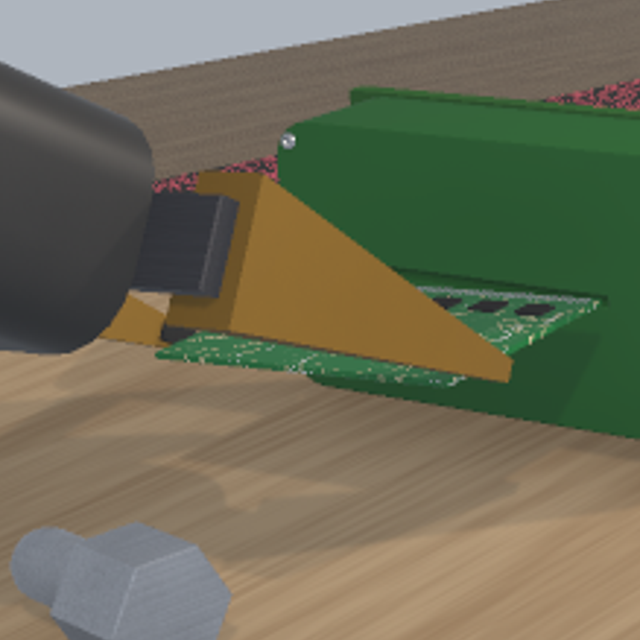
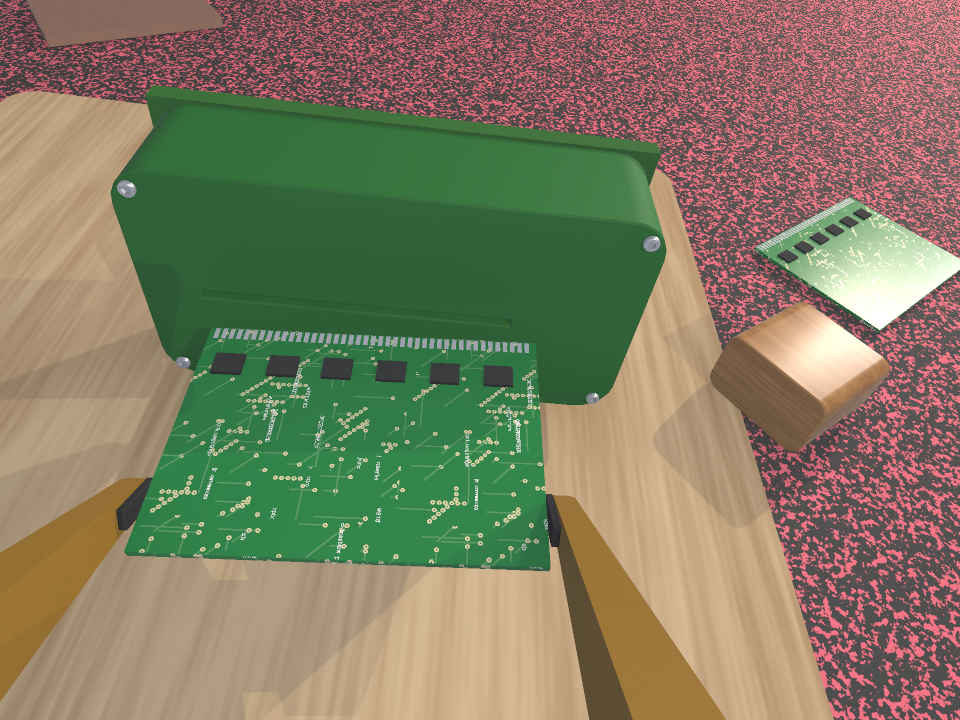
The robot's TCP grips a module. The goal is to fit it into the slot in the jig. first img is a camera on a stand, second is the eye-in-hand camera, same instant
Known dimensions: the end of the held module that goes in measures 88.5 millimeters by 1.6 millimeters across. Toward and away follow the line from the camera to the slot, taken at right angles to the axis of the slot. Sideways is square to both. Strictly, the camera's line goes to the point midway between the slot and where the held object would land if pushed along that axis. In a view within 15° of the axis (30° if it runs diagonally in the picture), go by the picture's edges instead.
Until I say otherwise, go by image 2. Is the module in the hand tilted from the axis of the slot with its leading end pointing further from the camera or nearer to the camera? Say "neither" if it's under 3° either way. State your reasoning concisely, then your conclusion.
If it were straight, the module would be seen about 46° from end-on
It's seen about 47° from end-on
Its back end leans 47 - 46 = 1° further from the camera, so its leading end points nearer to the camera
Answer: neither
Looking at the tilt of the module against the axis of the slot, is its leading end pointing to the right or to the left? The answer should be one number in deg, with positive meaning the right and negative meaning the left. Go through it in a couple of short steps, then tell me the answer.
Leading end at (375, 336)
50 mm back along its center line: (349, 498)
If it were straight, that would be at (347, 495)
The difference has a component of 3.3 px to the right
At about 4.52 px/mm, that's 3.3 / 4.52 = 0.7 mm
Its back end leans asin(0.7 / 50) = 1° that way, so its leading end points to the left
Answer: -1
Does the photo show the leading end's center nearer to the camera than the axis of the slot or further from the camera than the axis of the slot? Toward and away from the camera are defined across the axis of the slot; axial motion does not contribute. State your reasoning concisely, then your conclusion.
Image 2: leading end at (375, 336), slot at (357, 308)
Image 1: leading end at (455, 291), slot at (463, 282)
Let g be the gap along the axis, d the offset away from image 2's camera, and s the offset to the right in image 2
s ≈ 6.4 mm
In image 2 it looks 6.4 mm out along the axis: 0.69 g + 0.72 d - 0.02 s = 6.4
In image 1 it looks 1.3 mm across the axis (down is positive): 0.83 d + 0.55 s = 1.3
Solving: g = 12.3 mm, d = -2.7 mm
Answer: nearer
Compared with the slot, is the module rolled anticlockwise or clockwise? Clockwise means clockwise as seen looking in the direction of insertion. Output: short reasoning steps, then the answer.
Across its leading end, its midline runs from (220, 329) to (527, 344)
Matched to the slot, that would run from (219, 323) to (526, 349)
So it's rolled about 3° anticlockwise
Answer: anticlockwise
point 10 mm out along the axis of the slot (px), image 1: (440, 292)
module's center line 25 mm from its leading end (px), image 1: (396, 319)
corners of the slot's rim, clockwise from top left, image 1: (332, 259), (602, 296), (603, 307), (333, 269)
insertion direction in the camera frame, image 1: [0.55, -0.19, 0.81]
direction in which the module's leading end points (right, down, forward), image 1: [0.54, -0.22, 0.81]
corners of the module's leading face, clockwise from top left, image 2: (220, 327), (527, 342), (527, 346), (221, 331)
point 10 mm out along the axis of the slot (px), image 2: (352, 333)
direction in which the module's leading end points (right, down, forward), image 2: [0.01, -0.75, 0.66]
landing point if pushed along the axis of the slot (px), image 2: (380, 306)
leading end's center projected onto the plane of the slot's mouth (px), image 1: (483, 279)
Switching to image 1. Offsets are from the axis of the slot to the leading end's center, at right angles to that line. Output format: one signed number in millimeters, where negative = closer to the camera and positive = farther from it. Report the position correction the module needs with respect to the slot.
6.8
